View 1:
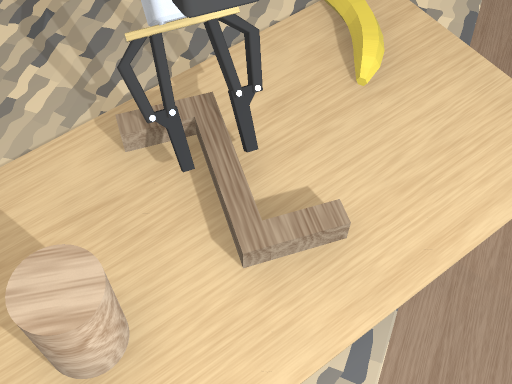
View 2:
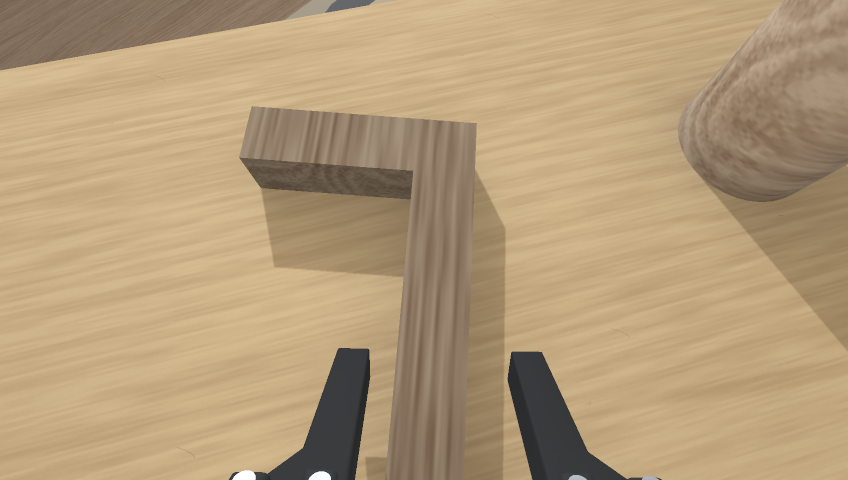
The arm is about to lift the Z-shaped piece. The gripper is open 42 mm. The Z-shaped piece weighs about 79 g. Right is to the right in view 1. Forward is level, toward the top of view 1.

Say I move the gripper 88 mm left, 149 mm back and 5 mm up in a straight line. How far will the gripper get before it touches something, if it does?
About 10 mm
